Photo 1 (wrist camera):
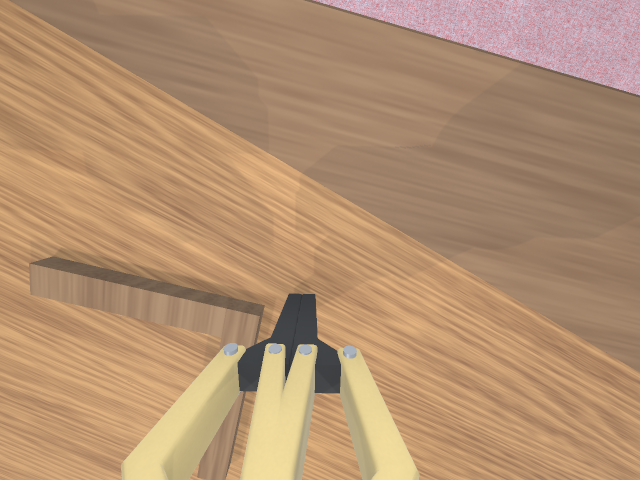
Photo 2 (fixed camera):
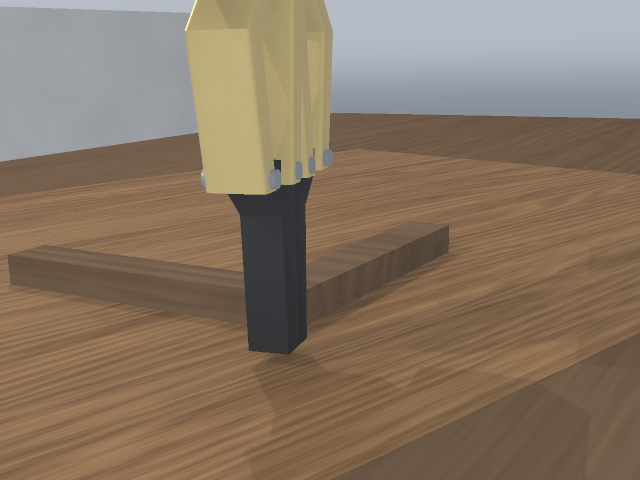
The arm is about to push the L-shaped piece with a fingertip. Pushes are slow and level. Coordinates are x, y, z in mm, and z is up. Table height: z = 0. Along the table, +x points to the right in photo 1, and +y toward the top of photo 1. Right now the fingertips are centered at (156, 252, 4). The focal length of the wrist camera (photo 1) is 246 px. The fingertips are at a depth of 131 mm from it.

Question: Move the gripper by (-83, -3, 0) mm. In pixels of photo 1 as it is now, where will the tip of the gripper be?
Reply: (148, 307)

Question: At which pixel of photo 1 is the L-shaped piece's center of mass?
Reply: (190, 354)

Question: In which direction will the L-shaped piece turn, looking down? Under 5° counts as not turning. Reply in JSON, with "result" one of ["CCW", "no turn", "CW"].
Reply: {"result": "CCW"}

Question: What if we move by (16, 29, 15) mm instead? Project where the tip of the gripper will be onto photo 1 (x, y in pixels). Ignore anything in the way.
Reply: (333, 262)
